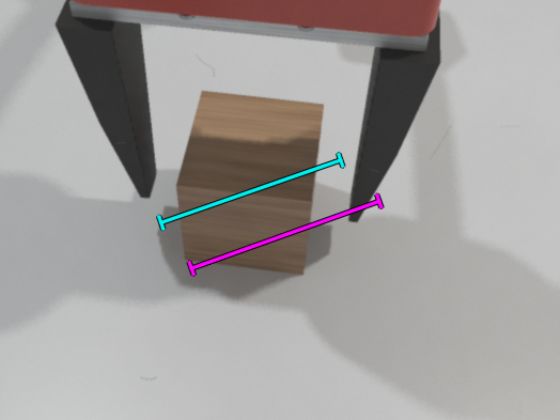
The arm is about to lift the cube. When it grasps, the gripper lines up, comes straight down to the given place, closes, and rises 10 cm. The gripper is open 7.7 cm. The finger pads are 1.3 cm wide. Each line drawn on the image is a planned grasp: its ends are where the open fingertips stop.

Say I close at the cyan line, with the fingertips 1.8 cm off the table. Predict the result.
It's held firmly, and lifts cleanly.
